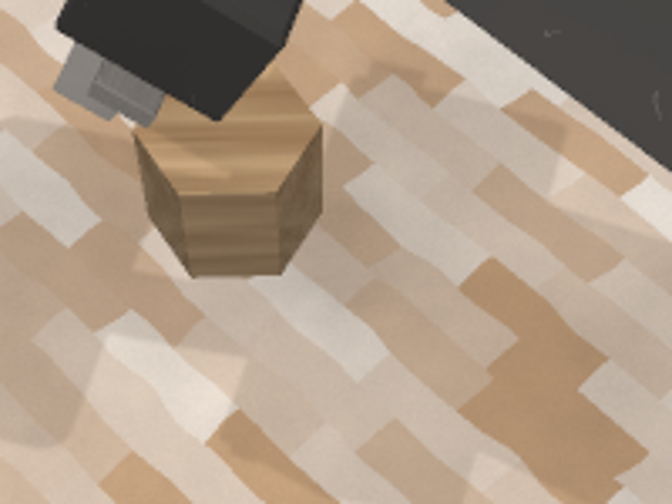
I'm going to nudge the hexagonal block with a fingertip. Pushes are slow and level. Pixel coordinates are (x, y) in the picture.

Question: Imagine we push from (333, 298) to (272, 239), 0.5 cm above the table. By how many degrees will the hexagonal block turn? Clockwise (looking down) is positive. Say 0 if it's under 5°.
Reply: 0
